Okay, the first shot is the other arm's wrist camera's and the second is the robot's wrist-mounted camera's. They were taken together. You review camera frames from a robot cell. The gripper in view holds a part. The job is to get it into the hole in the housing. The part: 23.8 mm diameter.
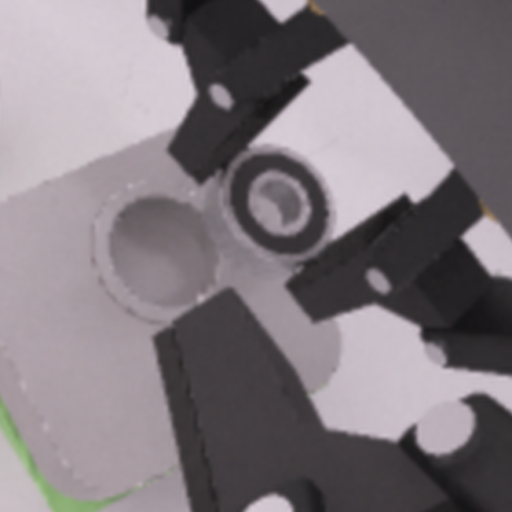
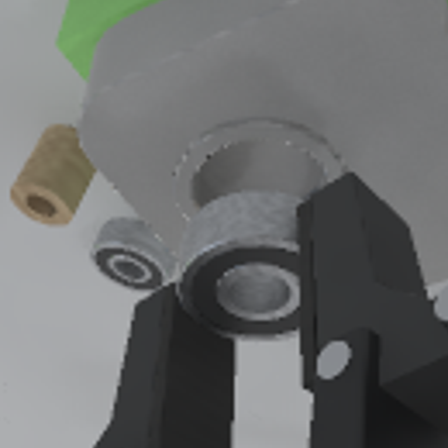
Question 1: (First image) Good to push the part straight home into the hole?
No. Shift the part 11.3 mm left. Then guide it straight in.
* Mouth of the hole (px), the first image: (165, 250)
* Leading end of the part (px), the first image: (260, 218)
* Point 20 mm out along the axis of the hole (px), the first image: (198, 219)
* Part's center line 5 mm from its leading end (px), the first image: (271, 209)
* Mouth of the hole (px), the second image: (261, 193)
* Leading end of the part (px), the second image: (260, 248)
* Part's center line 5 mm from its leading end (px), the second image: (260, 273)
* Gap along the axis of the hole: 24.1 mm
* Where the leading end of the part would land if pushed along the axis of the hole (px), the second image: (262, 144)
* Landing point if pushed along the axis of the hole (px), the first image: (215, 255)
